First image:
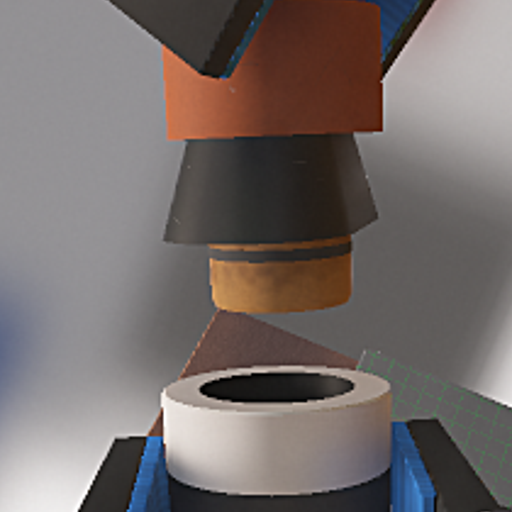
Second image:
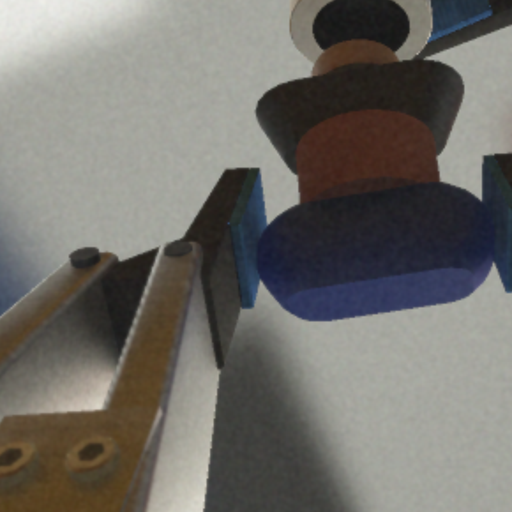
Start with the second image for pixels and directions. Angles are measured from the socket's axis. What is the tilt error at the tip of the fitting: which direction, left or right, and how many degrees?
Left, 3°
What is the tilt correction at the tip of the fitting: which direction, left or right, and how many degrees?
Right, 3°
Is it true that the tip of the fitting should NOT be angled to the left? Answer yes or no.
yes
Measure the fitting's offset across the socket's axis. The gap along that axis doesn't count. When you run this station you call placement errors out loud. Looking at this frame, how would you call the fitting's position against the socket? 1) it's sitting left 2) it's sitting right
1
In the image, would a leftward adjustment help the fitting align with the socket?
No
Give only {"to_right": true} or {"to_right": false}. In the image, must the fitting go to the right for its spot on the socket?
{"to_right": true}
